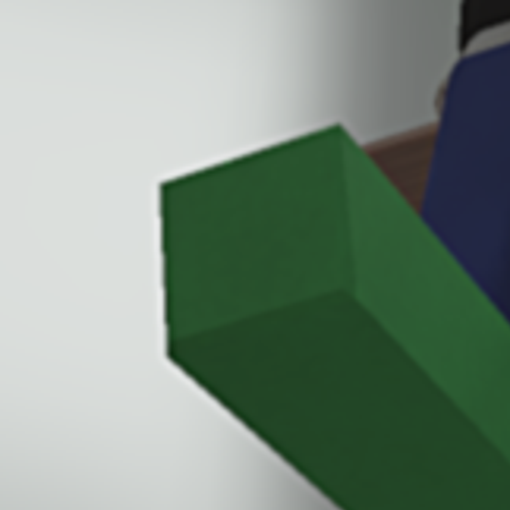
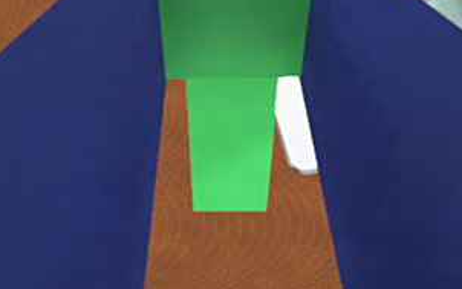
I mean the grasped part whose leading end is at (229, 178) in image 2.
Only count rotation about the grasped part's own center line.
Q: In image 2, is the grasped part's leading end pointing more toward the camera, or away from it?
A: Away
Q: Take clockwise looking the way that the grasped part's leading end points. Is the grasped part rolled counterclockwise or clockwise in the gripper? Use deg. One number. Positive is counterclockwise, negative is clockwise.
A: 0
